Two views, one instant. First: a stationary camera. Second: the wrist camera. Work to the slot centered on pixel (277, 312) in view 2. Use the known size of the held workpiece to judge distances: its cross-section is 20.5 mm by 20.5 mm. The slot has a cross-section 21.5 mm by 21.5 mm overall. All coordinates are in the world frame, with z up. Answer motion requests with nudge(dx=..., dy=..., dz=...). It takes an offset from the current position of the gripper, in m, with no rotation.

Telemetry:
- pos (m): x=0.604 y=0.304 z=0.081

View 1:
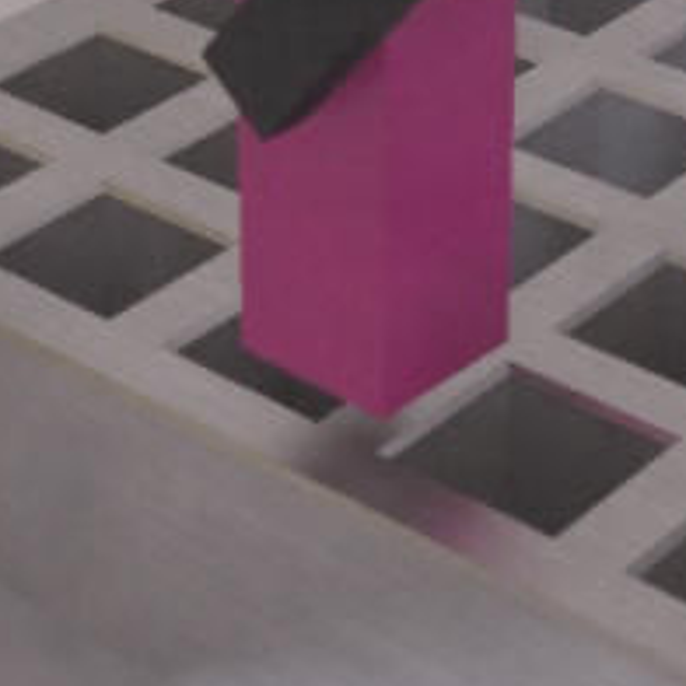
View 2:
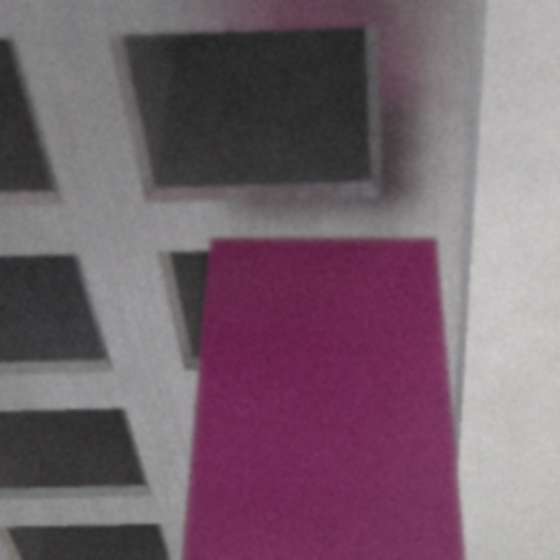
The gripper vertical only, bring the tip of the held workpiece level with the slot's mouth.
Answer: nudge(dx=0.000, dy=0.000, dz=-0.008)
